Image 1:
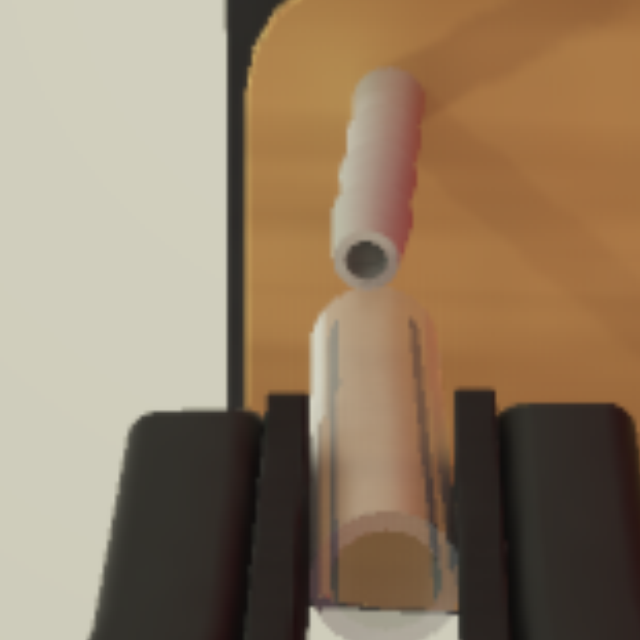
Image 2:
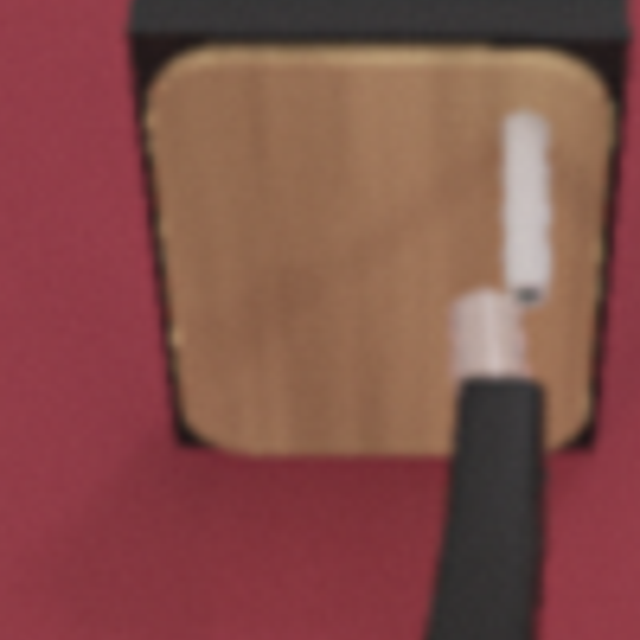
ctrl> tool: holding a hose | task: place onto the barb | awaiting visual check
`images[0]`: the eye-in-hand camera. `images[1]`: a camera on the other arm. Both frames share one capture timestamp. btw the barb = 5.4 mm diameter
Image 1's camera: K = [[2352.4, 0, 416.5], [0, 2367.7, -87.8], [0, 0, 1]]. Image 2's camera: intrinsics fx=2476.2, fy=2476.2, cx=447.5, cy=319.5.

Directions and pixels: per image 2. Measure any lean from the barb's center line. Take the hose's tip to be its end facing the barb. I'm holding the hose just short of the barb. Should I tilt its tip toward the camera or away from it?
Away from the camera.
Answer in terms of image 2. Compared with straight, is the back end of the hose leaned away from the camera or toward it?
Away from the camera
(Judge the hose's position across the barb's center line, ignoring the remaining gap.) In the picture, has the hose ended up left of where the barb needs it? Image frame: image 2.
Yes
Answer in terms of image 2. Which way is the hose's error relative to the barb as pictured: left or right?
Left
